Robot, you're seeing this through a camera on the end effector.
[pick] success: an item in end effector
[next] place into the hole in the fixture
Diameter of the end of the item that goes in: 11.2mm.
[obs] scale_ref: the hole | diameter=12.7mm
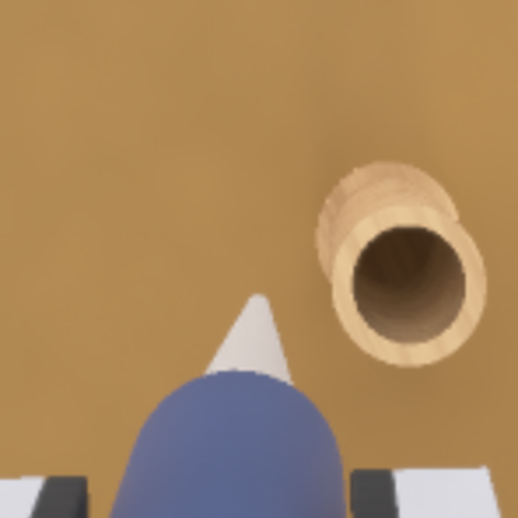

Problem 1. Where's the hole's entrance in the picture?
(408, 284)
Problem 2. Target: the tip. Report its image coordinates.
(258, 305)
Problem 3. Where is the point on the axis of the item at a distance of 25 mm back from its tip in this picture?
(249, 370)
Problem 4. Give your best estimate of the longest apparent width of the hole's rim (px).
120
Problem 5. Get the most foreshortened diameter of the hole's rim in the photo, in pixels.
113
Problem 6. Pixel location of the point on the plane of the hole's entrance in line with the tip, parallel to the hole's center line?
(261, 294)
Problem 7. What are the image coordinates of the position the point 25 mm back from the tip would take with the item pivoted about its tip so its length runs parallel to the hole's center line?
(245, 345)
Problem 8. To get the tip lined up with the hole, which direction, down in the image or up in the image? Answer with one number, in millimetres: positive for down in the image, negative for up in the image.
-1.0
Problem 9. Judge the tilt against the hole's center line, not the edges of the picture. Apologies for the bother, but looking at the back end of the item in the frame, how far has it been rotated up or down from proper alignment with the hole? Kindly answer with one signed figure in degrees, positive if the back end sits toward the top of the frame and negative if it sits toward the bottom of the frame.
-4.8°
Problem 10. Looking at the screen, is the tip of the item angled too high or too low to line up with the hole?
Too high
